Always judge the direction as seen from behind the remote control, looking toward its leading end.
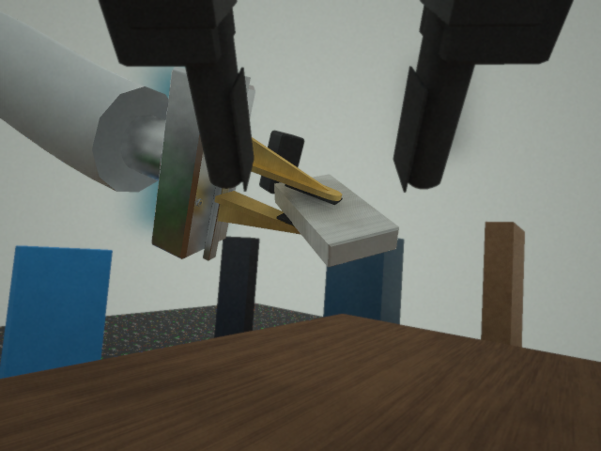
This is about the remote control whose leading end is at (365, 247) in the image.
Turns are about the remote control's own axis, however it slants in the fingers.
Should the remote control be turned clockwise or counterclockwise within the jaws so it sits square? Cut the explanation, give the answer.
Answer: counterclockwise
